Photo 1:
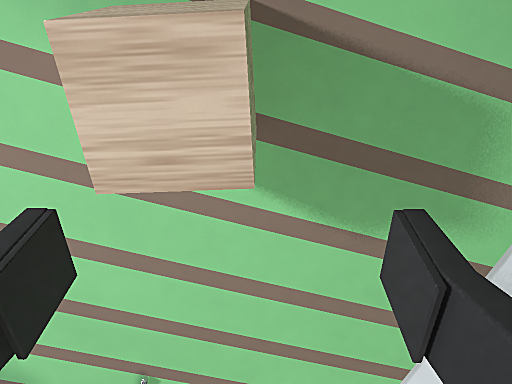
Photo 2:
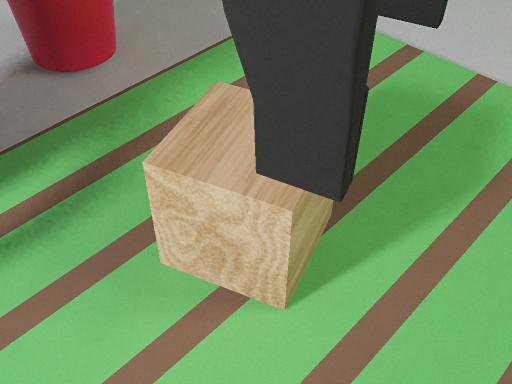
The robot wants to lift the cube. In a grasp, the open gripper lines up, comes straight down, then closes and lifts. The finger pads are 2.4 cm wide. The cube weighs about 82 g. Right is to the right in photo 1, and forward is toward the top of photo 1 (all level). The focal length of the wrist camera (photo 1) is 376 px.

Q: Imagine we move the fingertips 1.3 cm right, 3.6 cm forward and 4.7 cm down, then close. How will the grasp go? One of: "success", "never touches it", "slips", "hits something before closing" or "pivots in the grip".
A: hits something before closing
